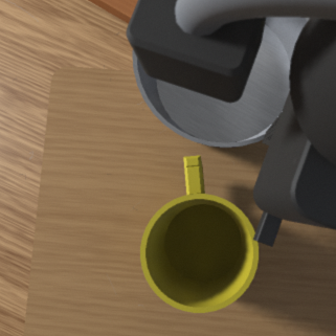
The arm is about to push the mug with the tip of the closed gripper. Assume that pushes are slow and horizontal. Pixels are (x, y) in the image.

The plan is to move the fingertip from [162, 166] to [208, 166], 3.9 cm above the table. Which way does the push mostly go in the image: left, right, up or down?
right

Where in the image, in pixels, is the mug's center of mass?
[201, 238]

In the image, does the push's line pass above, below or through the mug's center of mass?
Above it

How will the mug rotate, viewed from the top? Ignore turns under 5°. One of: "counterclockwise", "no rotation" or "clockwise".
clockwise
